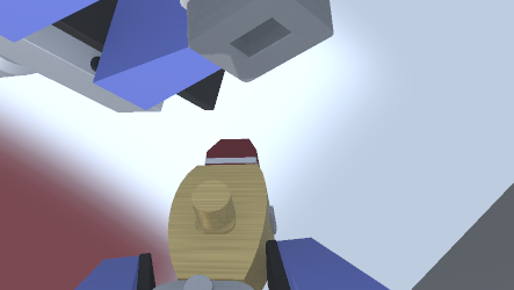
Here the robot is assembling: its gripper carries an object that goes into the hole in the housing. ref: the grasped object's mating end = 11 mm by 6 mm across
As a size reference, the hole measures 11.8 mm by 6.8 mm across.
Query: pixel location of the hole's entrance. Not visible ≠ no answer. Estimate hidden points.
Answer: [260, 39]
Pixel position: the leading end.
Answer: [235, 144]
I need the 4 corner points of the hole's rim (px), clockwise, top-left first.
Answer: [229, 44], [271, 18], [291, 33], [249, 58]
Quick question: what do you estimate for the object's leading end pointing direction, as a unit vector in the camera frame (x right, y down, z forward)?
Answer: [0.12, -0.82, 0.56]
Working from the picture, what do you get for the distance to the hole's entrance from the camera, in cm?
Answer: 15.7 cm
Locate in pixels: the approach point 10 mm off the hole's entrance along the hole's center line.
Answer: [263, 78]
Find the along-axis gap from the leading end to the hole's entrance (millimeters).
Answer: 16.9
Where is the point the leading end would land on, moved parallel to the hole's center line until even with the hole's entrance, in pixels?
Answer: [232, 81]
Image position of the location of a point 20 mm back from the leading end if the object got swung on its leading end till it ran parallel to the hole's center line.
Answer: [240, 226]
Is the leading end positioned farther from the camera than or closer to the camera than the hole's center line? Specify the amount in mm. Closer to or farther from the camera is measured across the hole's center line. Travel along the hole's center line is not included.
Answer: 14.6 mm farther
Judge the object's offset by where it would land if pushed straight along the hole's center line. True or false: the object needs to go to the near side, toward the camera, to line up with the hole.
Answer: True
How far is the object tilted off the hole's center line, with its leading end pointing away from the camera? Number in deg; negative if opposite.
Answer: 12
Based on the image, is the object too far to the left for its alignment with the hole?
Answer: Yes
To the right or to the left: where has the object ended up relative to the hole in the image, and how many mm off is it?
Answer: To the left, 6.8 mm
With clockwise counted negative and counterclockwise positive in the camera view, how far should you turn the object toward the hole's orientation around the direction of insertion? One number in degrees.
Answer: +32°
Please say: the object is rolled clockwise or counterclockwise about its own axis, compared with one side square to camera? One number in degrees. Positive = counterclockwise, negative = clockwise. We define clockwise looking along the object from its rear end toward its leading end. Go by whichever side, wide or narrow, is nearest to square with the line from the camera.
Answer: 14
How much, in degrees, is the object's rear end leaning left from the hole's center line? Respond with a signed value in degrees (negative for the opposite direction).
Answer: 8
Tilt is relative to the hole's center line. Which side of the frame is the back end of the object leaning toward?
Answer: Left
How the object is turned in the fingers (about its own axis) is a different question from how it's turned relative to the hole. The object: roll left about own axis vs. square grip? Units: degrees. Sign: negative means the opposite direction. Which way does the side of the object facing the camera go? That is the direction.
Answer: 7
